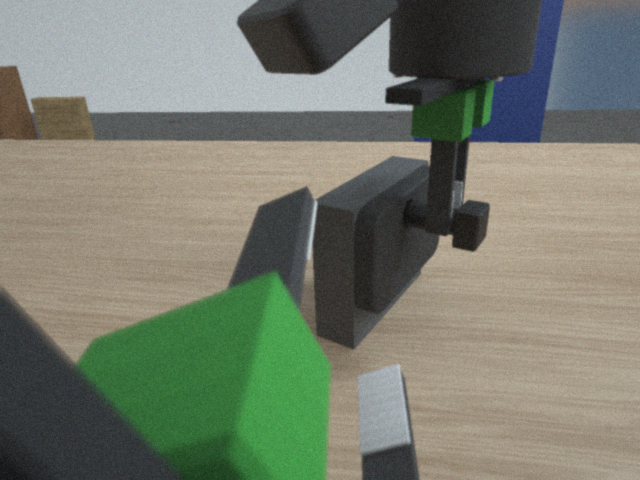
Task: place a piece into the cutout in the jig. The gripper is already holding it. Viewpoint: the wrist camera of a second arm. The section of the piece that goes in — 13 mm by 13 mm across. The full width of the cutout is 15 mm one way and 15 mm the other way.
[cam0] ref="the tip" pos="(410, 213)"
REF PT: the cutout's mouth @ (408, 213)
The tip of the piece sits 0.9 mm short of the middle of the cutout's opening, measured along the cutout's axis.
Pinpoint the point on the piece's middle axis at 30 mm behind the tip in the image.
(464, 223)
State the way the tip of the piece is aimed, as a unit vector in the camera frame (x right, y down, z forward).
[-0.84, -0.21, 0.51]
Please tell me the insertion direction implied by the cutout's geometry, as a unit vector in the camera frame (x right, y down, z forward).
[-0.84, -0.21, 0.51]
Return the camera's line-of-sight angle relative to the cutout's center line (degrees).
70 degrees
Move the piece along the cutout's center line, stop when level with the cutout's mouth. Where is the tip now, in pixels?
(408, 213)
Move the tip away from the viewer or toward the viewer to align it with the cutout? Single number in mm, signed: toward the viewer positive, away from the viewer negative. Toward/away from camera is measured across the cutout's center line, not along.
0.0
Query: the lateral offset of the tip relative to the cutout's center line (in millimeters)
0.0 mm
